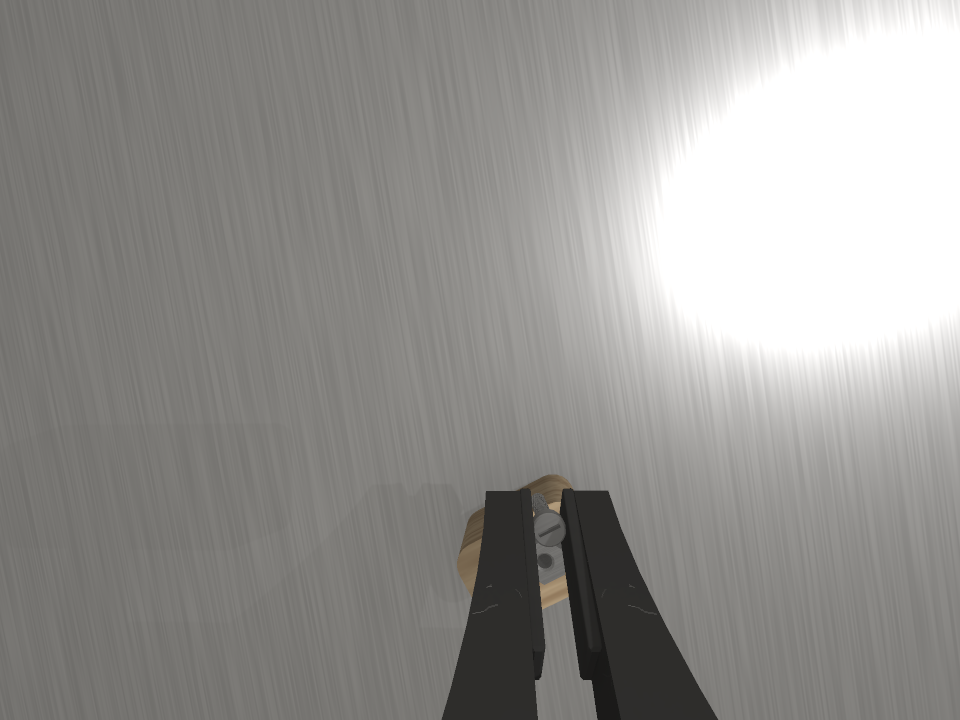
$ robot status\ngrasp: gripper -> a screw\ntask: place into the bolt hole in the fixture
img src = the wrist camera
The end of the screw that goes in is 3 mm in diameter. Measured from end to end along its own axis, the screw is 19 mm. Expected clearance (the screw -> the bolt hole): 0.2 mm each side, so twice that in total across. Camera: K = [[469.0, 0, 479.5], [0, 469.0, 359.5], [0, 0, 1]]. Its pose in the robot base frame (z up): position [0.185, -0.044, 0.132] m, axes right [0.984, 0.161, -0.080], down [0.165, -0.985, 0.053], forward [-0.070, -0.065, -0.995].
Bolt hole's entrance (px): (544, 562)
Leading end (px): (537, 499)
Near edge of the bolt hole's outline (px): (543, 555)
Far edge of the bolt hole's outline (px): (545, 569)
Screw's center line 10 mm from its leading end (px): (543, 514)
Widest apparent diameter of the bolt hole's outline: 15 px
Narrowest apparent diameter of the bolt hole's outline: 14 px
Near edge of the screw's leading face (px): (536, 492)
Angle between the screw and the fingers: 38°

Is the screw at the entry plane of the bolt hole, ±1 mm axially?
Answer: No
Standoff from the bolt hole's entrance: 10 mm
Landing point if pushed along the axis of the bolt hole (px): (535, 485)

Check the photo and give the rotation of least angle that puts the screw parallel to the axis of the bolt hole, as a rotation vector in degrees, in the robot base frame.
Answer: [5, -3, 0]

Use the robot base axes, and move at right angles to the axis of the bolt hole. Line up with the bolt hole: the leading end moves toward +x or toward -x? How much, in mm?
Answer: 5 mm +x

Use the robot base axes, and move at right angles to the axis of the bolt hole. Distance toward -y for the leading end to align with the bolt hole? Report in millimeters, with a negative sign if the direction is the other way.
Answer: +17

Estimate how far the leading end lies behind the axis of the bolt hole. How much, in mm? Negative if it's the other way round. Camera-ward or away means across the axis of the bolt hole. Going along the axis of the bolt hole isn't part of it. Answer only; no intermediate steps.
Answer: -18

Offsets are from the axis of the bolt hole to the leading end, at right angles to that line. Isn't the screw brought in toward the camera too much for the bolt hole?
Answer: Yes

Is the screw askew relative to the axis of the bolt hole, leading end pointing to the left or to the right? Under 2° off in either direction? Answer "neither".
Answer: Left

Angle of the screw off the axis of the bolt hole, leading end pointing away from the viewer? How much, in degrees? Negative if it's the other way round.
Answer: +4

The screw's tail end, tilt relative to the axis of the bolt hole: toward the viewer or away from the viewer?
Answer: Toward
